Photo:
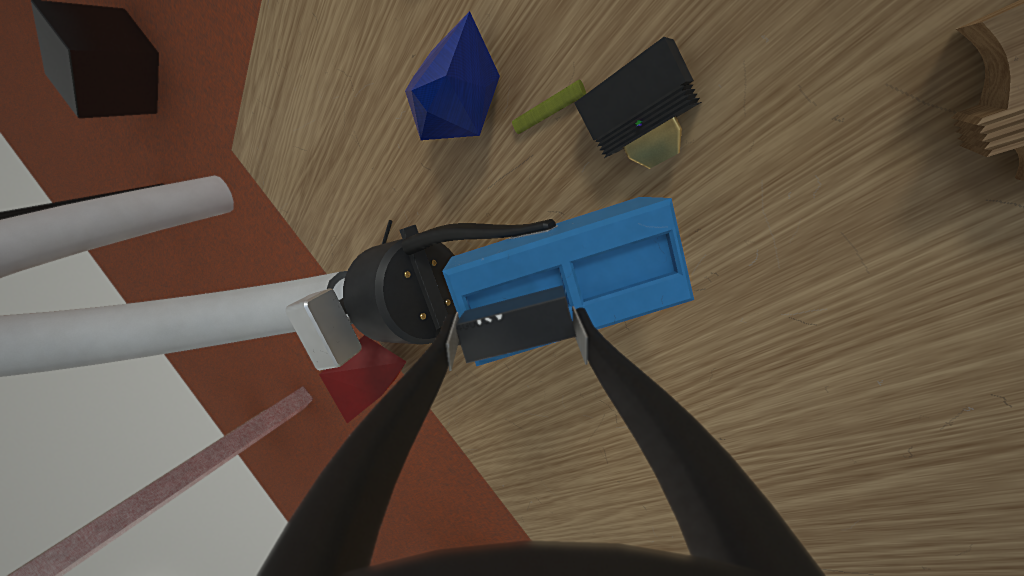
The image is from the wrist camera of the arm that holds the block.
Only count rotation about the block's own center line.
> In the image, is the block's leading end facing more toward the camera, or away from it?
Away

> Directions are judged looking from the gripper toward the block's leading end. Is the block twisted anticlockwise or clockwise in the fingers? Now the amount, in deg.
13 deg anticlockwise
